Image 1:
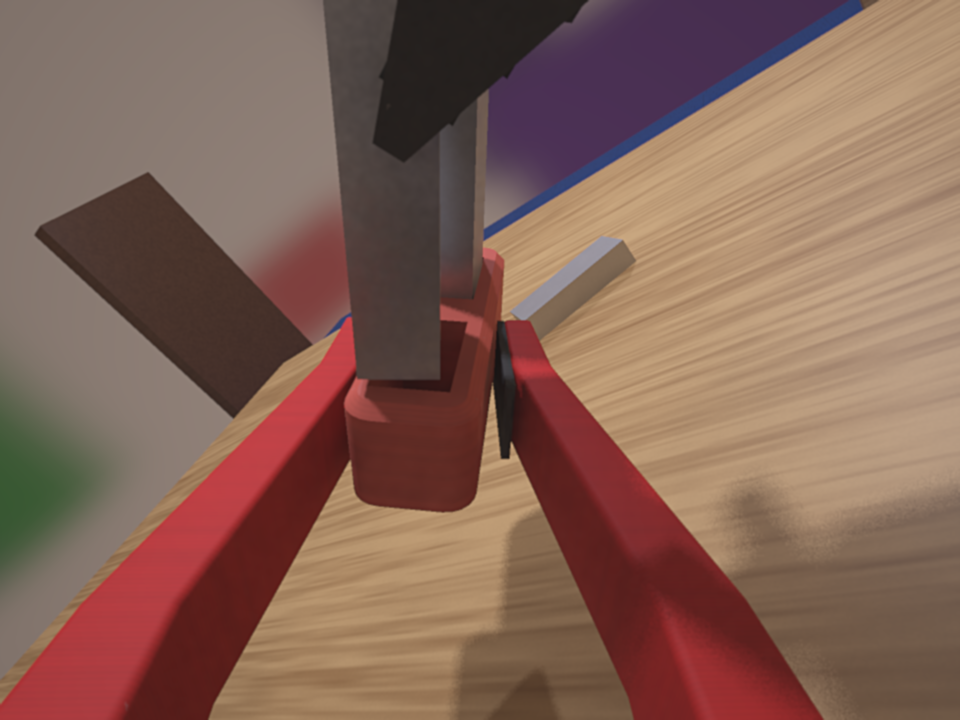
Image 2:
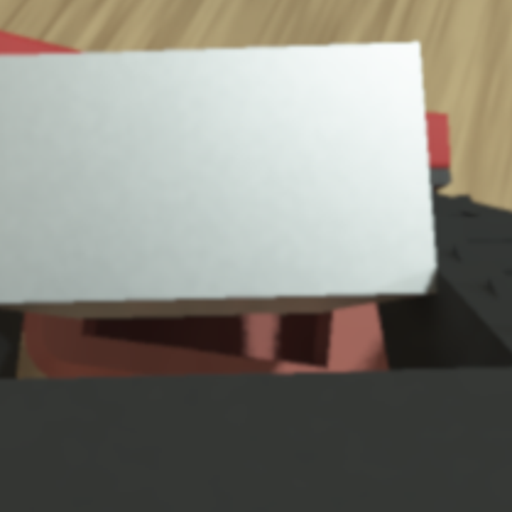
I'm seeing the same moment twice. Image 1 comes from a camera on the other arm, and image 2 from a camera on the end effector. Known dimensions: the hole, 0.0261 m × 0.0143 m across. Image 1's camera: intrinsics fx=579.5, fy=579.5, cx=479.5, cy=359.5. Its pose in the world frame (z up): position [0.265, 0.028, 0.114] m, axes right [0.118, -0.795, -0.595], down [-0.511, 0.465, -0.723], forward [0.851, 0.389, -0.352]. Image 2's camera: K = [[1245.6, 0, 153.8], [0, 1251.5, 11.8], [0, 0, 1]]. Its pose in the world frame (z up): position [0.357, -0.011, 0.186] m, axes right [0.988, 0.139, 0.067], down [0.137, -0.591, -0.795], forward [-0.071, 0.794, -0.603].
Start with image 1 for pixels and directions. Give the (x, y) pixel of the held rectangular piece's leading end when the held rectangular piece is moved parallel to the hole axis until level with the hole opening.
(403, 354)
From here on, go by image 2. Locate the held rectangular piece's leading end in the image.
(196, 248)
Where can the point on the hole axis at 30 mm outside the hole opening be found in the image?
(215, 267)
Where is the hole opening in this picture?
(211, 282)
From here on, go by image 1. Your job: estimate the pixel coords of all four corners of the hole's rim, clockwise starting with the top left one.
(399, 316), (467, 321), (450, 392), (366, 385)
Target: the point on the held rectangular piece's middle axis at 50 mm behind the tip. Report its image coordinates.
(390, 27)
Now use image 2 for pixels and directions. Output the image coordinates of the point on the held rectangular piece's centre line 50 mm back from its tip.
(196, 198)
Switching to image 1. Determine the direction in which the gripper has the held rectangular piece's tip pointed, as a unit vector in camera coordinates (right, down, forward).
[-0.03, 0.86, 0.52]
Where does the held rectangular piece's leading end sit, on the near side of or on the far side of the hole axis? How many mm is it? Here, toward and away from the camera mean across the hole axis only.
near side, 1.3 mm
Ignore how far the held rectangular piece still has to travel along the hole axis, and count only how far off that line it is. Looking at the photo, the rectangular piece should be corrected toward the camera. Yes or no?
No
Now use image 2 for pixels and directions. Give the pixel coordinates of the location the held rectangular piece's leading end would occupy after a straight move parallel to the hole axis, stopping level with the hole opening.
(196, 250)
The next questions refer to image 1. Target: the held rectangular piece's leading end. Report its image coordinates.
(403, 341)
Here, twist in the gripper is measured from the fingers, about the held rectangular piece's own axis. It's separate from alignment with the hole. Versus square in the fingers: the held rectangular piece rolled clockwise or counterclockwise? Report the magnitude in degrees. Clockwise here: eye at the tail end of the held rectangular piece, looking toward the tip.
0°
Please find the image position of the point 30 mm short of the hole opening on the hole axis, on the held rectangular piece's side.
(418, 190)
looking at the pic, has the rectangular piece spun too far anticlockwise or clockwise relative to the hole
anticlockwise
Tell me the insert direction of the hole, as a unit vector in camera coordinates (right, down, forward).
[-0.03, 0.85, 0.52]
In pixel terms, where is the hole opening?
(422, 350)
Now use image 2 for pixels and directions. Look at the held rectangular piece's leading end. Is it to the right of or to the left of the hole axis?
left
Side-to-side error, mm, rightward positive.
-1.6 mm
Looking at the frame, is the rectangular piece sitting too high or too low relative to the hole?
Too high
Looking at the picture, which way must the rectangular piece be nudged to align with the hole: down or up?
Down
